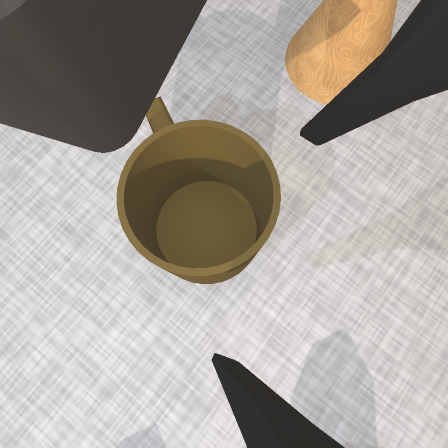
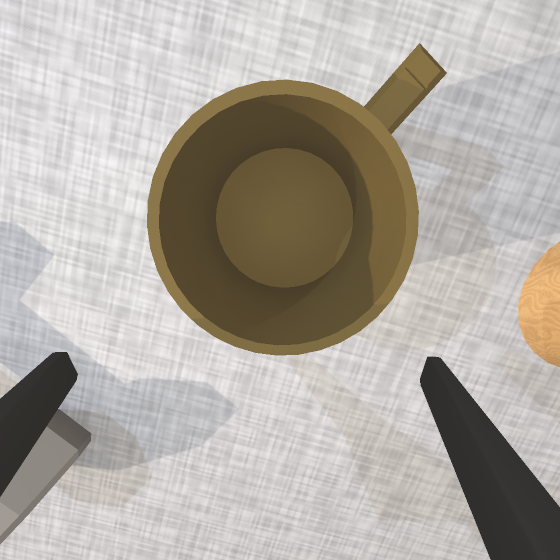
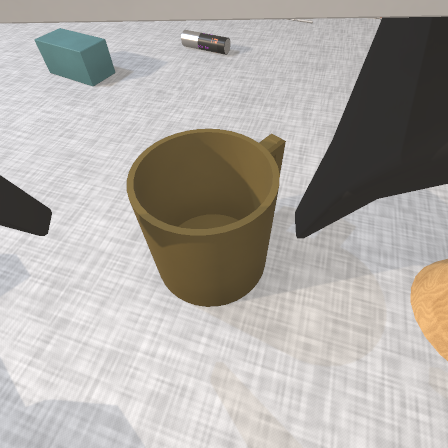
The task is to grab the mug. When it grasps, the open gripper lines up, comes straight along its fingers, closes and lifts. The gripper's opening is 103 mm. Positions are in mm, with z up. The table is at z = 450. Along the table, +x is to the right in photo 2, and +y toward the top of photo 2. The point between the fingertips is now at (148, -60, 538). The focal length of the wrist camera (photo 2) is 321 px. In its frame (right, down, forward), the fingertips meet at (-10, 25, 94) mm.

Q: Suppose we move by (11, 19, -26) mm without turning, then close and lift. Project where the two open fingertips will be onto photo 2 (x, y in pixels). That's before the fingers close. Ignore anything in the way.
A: (140, 281) and (428, 283)

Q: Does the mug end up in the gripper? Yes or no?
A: Yes

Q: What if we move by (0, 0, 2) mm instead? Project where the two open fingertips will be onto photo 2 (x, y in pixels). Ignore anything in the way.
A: (68, 366) and (426, 371)

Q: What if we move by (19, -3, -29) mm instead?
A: (170, 336) and (441, 339)
